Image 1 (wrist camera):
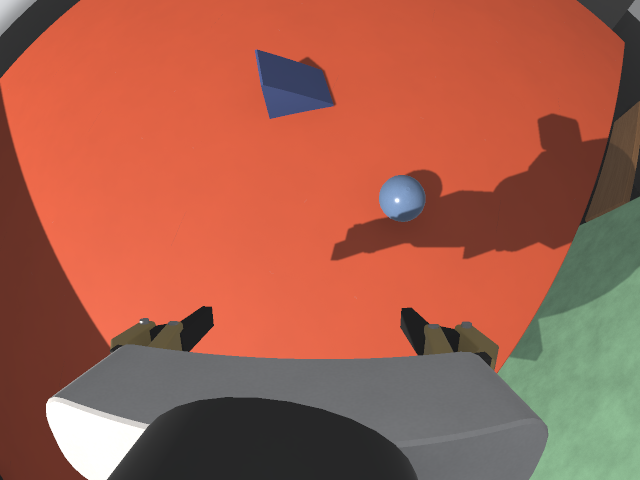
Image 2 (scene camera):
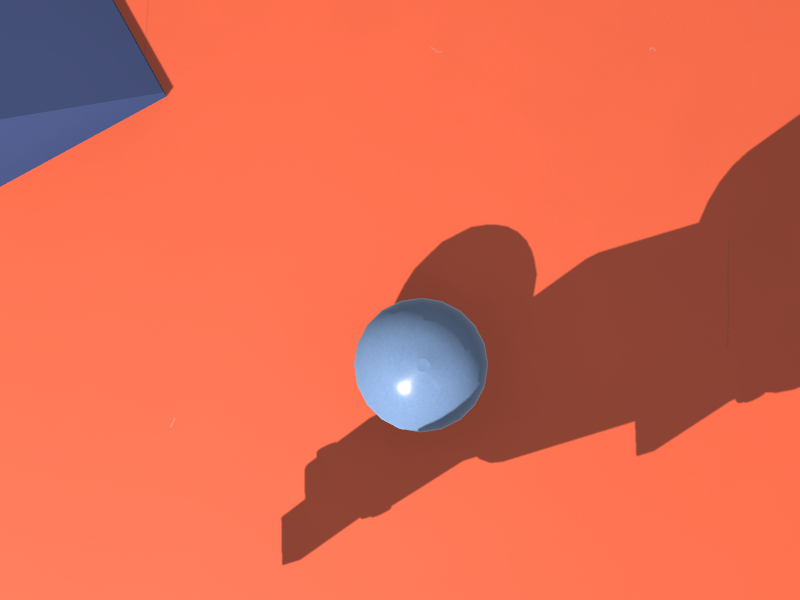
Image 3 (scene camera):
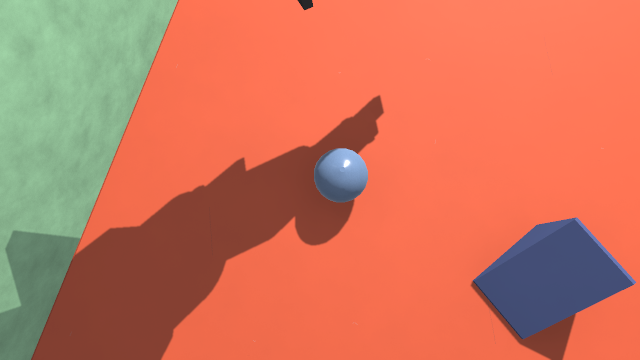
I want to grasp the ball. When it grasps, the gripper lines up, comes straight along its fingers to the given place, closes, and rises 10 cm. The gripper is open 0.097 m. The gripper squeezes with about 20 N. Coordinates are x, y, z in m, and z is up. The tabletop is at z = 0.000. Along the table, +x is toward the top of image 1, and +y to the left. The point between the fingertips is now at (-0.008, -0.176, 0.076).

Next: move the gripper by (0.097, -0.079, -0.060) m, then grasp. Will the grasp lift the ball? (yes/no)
yes

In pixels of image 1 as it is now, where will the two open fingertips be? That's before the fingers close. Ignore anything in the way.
(351, 187) and (468, 190)
